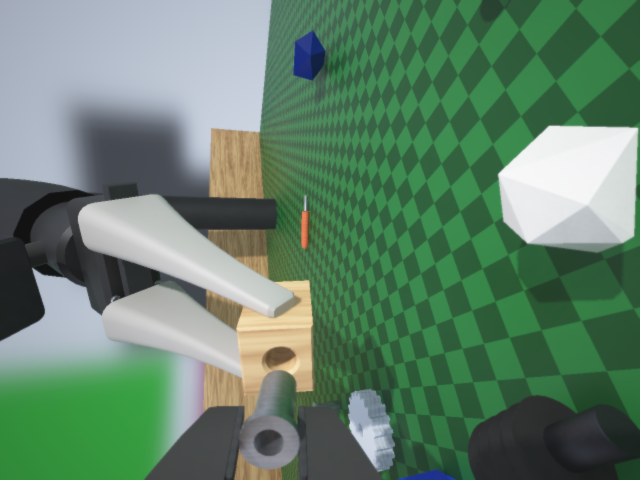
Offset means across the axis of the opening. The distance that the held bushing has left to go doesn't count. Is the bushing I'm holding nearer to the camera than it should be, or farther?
It's nearer than it should be.

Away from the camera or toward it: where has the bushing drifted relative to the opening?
Toward it

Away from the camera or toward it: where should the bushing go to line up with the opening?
Away from it

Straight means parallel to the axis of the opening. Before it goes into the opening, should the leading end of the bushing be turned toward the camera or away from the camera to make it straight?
toward

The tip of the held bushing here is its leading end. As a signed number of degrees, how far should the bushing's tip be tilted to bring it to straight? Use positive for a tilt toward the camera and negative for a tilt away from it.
+8°

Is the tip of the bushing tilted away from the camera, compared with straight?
Yes

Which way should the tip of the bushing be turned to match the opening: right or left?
Left

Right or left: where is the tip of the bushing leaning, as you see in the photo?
right

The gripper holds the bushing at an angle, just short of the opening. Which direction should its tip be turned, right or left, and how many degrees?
Left, 4 degrees
